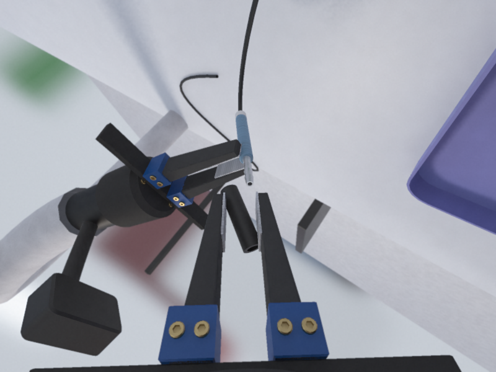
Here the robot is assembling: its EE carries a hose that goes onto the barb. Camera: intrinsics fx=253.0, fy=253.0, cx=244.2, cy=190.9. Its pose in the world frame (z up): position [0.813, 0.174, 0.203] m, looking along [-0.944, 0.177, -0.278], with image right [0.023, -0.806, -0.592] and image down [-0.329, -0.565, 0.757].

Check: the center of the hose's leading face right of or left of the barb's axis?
left
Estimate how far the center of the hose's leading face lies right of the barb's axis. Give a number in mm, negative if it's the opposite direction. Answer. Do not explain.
-14
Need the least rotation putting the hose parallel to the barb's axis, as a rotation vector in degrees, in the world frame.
[-15, 7, 16]
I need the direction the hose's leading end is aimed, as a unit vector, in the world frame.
[-0.19, 0.83, -0.53]
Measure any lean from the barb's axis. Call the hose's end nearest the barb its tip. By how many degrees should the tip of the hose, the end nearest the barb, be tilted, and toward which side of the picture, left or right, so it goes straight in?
16° to the right
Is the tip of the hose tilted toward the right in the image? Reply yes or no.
no
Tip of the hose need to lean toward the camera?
No
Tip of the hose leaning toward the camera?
Yes
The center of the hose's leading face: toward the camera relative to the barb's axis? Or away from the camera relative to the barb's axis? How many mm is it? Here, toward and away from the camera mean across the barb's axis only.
toward, 8 mm
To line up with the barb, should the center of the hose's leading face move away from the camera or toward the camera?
away
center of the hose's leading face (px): [228, 189]
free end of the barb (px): [249, 184]
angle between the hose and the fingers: 27°
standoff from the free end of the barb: 12 mm
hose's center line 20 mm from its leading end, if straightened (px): [229, 214]
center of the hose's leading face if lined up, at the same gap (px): [251, 196]
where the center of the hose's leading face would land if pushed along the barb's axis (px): [228, 176]
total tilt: 23°
